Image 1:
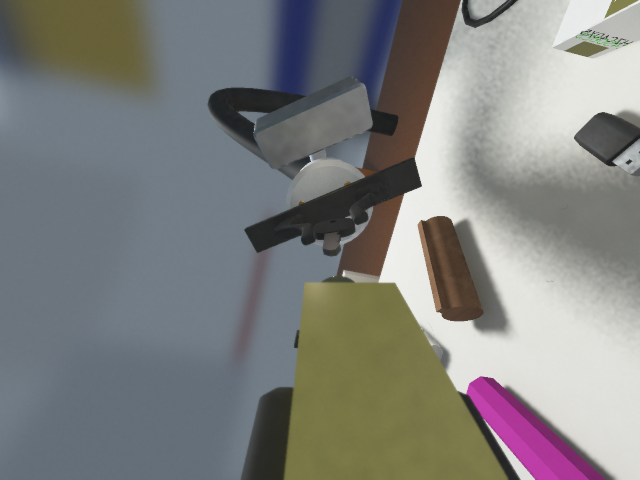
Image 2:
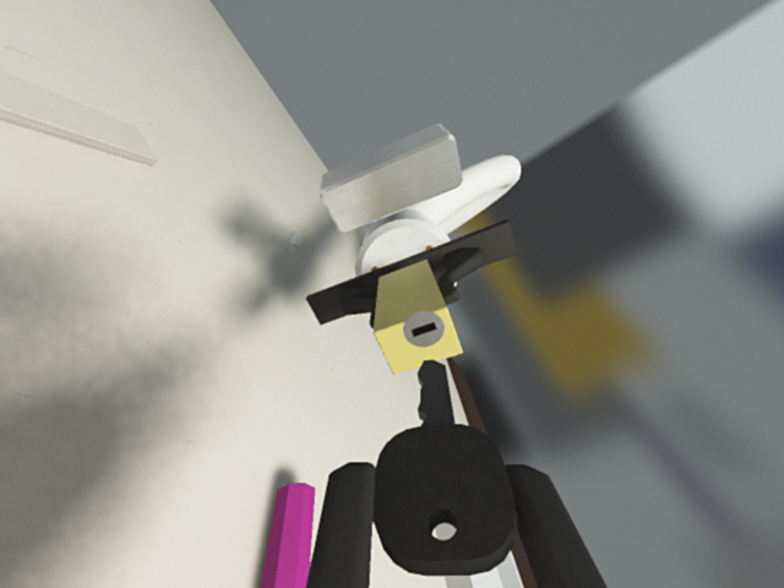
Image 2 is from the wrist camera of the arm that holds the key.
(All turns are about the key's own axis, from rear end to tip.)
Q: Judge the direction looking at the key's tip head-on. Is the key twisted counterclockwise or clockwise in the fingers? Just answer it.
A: Clockwise
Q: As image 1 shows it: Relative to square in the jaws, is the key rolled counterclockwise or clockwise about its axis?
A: Clockwise
